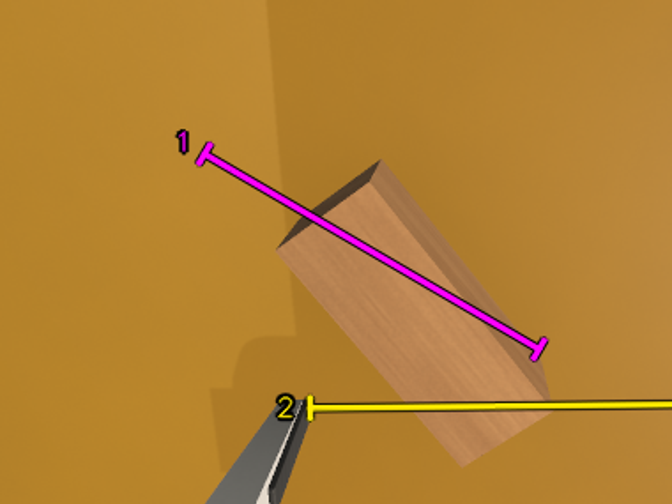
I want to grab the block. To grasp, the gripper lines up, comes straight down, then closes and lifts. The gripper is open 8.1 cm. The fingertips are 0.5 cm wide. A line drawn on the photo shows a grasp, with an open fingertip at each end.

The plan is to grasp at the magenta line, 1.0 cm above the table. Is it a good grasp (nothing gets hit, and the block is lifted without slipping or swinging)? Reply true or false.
false
